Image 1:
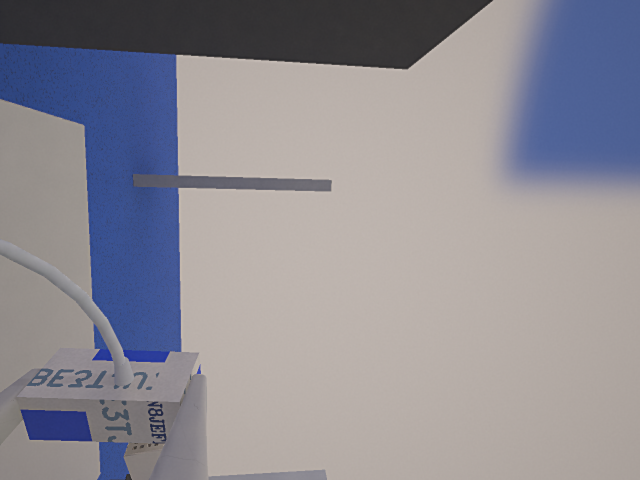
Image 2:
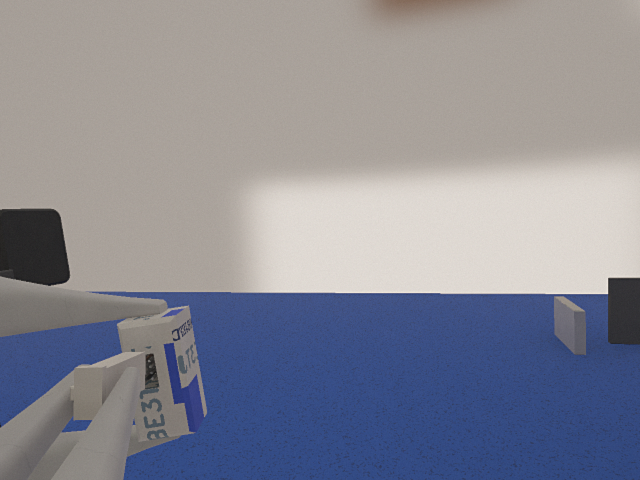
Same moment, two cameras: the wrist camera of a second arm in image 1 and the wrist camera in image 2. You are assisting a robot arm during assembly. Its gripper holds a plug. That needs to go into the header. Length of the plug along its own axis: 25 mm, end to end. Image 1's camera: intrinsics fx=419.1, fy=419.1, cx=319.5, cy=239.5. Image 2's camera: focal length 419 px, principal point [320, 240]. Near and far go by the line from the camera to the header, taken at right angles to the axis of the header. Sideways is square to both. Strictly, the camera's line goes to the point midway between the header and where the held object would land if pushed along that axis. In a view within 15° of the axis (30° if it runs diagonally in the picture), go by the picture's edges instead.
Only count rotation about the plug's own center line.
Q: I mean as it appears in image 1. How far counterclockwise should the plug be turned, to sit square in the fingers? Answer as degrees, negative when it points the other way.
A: 5
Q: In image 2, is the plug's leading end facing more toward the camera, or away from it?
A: away
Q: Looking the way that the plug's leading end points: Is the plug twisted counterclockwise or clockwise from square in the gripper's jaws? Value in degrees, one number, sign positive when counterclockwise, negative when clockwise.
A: 5
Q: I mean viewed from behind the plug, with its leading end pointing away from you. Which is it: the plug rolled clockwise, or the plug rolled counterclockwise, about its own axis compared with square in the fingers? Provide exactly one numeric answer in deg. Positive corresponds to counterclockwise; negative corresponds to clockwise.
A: 5
